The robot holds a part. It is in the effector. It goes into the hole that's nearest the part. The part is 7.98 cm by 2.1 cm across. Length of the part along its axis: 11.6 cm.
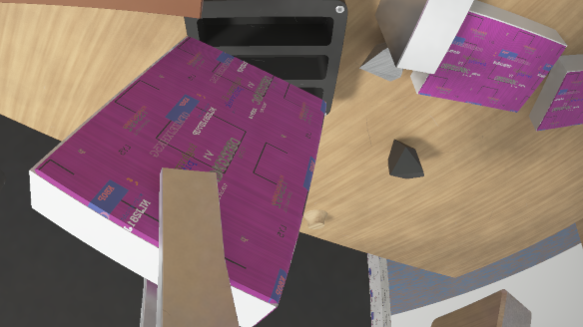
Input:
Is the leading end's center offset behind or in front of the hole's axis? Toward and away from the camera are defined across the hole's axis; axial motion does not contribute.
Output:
behind

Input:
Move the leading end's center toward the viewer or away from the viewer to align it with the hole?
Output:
toward

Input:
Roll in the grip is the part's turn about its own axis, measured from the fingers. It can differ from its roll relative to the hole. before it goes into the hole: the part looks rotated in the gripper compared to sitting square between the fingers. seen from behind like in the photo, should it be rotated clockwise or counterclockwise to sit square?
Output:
clockwise

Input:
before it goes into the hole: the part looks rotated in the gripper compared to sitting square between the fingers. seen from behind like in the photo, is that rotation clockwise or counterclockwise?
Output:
counterclockwise

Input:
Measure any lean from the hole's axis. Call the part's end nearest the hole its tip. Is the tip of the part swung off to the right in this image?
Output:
Yes.

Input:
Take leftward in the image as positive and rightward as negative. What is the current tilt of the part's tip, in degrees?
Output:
-14°

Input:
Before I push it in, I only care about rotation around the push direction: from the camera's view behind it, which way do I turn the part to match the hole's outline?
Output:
Counterclockwise

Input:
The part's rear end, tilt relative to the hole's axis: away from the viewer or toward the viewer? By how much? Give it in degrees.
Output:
toward, 19 degrees

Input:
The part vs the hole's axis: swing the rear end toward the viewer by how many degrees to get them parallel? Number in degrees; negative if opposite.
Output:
-19

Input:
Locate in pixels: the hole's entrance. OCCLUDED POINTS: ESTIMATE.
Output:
(265, 31)

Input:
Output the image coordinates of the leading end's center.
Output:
(250, 83)

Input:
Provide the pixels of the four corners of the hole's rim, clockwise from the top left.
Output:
(195, 18), (334, 16), (330, 46), (200, 47)

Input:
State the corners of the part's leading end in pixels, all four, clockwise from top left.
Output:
(187, 36), (327, 102), (310, 130), (178, 66)

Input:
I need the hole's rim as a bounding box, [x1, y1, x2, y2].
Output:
[195, 16, 334, 47]

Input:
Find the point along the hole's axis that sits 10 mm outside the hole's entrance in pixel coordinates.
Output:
(266, 42)

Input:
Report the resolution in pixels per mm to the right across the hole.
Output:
1.7

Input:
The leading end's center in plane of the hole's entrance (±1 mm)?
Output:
no

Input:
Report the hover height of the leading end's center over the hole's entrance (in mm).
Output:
41.5 mm

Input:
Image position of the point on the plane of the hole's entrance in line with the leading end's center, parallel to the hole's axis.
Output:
(250, 34)

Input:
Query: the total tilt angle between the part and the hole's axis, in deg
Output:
23 degrees
